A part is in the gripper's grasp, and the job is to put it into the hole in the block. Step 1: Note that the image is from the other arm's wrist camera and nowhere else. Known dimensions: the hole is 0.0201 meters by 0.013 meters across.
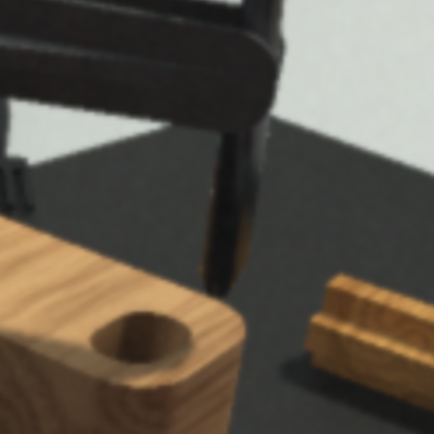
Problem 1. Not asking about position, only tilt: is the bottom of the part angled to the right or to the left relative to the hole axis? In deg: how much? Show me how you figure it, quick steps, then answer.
Bottom at (220, 287)
30 mm back along its center line: (246, 114)
If it were straight, that would be at (251, 111)
The difference has a component of 4.8 px to the left
At about 6.67 px/mm, that's 4.8 / 6.67 = 0.7 mm
Its upper end leans asin(0.7 / 30) = 1° that way, so its bottom points to the right
So: Right, 1°

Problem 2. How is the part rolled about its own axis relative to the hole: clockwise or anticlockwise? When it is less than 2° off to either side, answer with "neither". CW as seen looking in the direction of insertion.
Anticlockwise

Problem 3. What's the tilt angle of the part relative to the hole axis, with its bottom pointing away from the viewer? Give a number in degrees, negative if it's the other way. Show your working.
Bottom at (220, 287)
30 mm back along its center line: (246, 114)
If it were straight, that would be at (251, 111)
The difference has a component of 3.3 px toward the viewer
At about 2.04 px/mm, that's 3.3 / 2.04 = 1.6 mm
Its upper end leans asin(1.6 / 30) = 3° that way, so its bottom points away from the viewer
So: 3

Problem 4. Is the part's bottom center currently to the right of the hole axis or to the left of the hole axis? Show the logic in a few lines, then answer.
Bottom at (220, 287), hole at (141, 336)
Gap along the axis ≈ 10.3 mm
Pushed straight in, it lands at (211, 344)
Its miss has a component of 70.4 px to the right
Scale that way ≈ 6.18 px/mm
Offset = 70.4 / 6.18 = 11.4 mm
So: Right

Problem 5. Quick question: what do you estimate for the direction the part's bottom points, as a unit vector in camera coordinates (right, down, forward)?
[-0.06, 0.89, 0.44]
